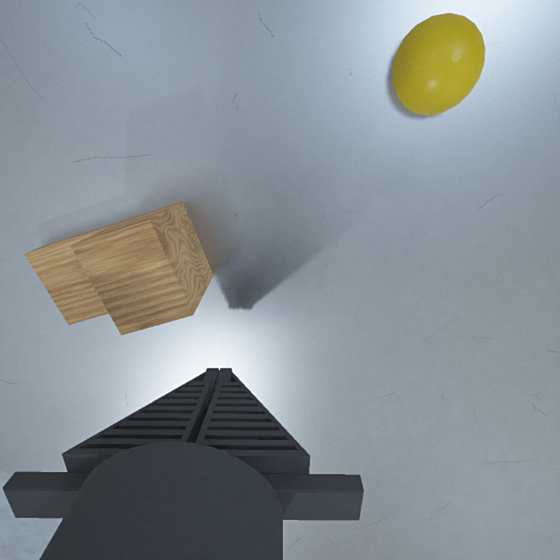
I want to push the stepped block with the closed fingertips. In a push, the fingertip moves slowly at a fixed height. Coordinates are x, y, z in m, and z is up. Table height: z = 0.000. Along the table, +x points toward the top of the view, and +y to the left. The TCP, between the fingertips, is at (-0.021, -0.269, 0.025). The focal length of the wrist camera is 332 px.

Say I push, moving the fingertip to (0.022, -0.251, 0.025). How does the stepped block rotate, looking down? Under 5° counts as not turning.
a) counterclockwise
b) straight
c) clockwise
a
